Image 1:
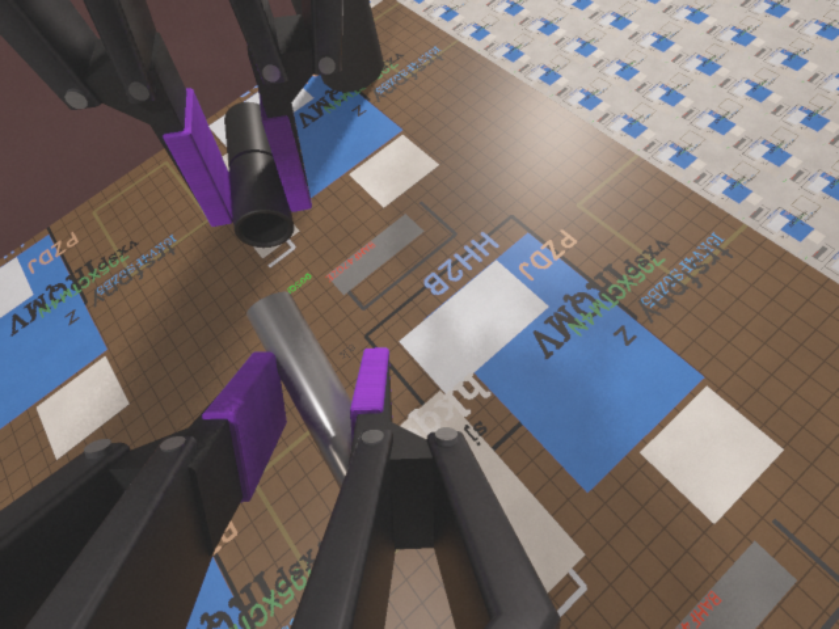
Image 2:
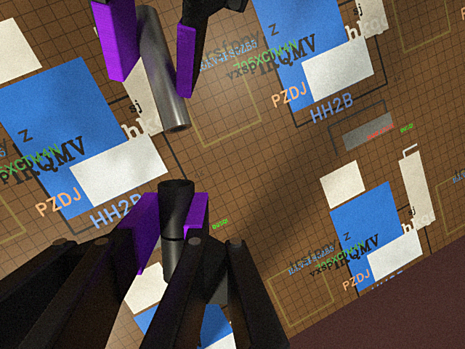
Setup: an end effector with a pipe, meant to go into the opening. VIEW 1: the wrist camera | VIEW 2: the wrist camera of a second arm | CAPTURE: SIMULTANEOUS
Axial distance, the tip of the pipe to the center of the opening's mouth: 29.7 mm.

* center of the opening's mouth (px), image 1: (265, 230)
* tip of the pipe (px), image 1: (269, 305)
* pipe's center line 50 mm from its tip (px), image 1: (343, 440)
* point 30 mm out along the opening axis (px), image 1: (274, 301)
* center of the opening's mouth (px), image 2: (176, 183)
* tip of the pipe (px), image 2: (178, 129)
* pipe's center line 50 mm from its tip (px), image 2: (151, 41)
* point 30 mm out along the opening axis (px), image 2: (173, 128)
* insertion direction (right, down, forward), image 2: [0.00, 0.98, 0.21]
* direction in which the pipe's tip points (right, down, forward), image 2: [0.29, 0.96, -0.01]
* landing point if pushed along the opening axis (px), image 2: (180, 182)
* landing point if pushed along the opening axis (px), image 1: (260, 235)
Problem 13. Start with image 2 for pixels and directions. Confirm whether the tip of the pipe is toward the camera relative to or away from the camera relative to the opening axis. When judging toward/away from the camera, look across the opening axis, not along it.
away
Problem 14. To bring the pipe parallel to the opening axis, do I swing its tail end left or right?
right
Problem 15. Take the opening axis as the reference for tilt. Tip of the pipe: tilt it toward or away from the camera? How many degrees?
Away, 16°
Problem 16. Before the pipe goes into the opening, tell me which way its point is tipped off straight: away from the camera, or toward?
Toward
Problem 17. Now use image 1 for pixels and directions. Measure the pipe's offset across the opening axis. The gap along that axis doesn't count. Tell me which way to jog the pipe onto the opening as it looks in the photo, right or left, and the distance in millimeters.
Right, 2 millimeters
